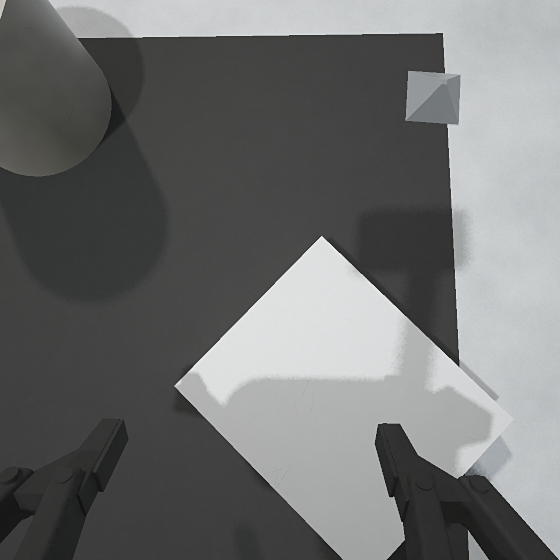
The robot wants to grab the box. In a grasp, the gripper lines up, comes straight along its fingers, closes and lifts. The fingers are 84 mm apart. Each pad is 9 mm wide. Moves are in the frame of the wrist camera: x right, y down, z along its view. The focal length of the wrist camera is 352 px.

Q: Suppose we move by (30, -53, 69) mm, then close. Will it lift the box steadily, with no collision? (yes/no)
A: no

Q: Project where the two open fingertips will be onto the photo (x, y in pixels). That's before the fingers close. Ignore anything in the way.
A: (238, 274) and (396, 276)
